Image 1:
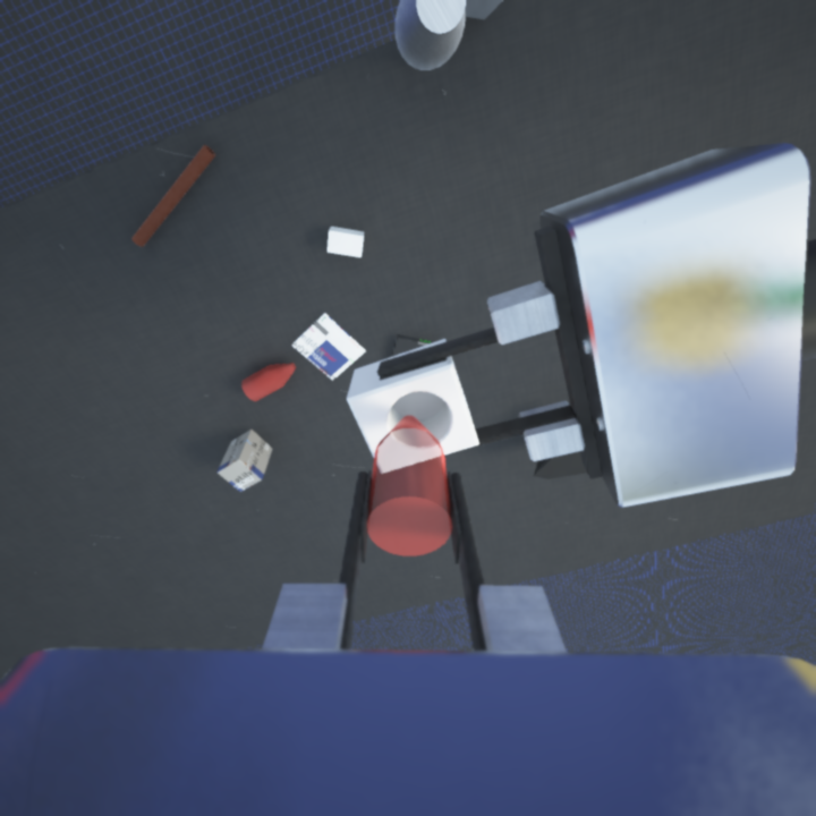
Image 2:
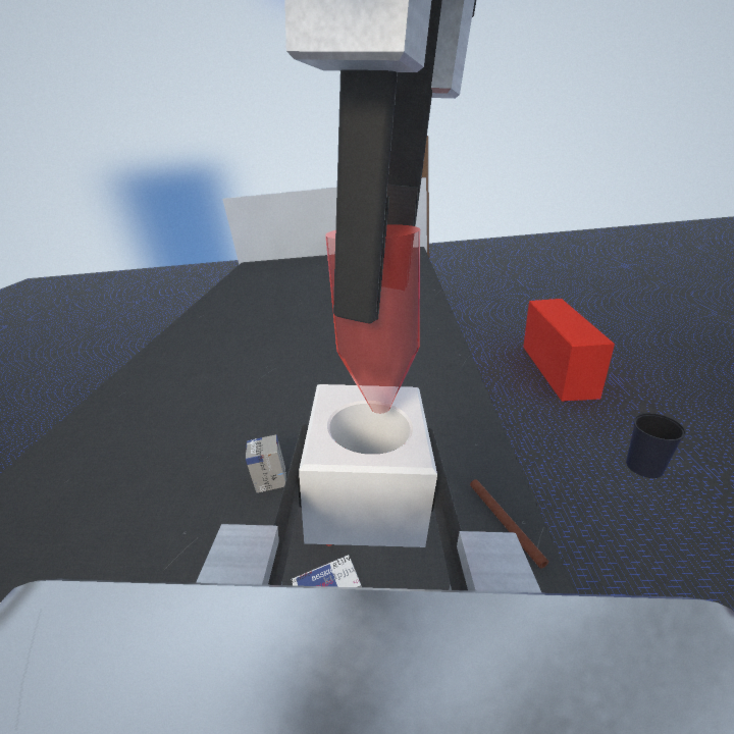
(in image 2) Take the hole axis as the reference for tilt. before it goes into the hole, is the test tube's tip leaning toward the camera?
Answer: yes
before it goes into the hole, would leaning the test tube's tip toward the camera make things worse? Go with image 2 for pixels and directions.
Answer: yes
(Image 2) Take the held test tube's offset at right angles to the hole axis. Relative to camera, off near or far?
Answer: Far
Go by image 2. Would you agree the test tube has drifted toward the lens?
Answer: No
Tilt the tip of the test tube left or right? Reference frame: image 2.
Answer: Left
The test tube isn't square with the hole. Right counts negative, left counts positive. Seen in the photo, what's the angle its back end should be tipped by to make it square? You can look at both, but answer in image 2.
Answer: -5°
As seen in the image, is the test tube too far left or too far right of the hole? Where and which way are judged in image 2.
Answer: Too far right
